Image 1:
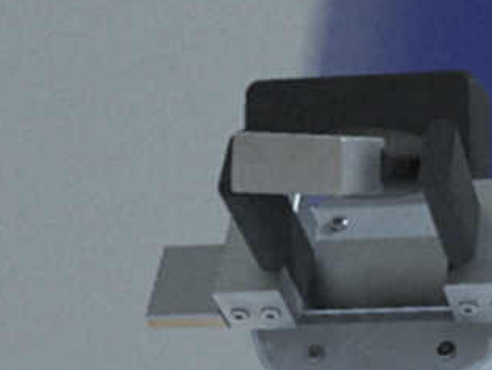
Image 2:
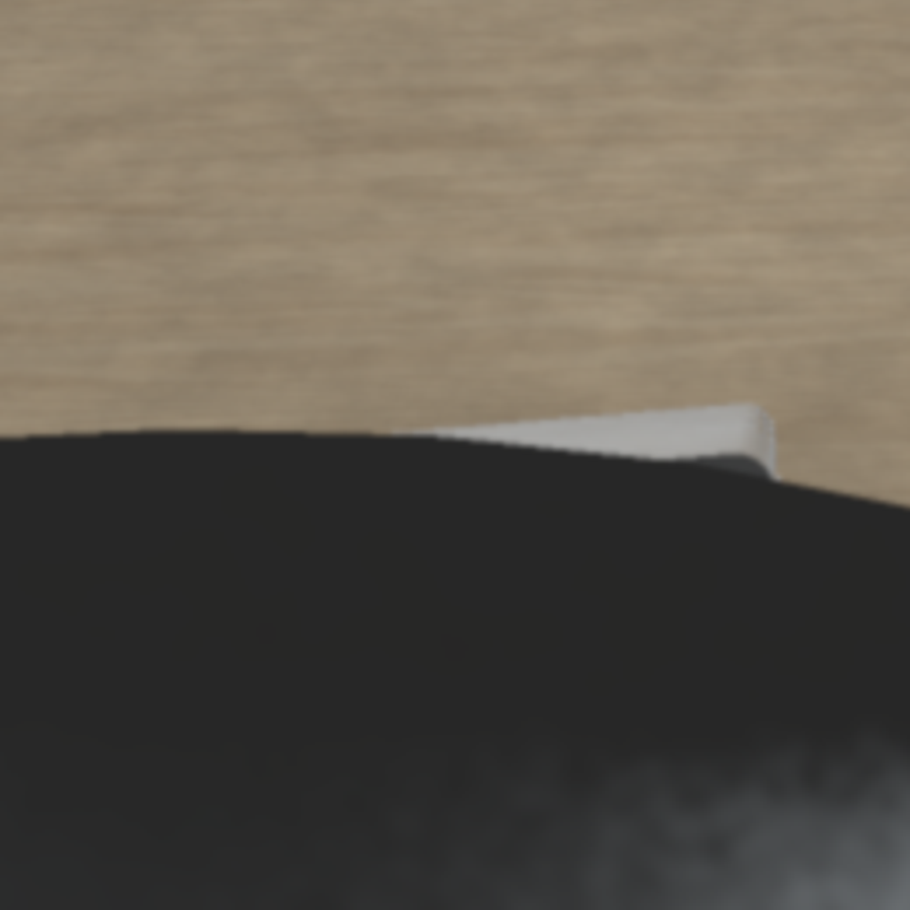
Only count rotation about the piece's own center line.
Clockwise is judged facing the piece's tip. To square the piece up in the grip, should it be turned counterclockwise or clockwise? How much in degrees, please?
counterclockwise, 5°
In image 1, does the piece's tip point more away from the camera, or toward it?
toward
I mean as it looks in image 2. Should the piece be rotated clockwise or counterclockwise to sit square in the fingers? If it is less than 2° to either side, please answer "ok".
clockwise
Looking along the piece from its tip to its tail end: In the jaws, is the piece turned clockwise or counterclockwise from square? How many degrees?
clockwise, 5°
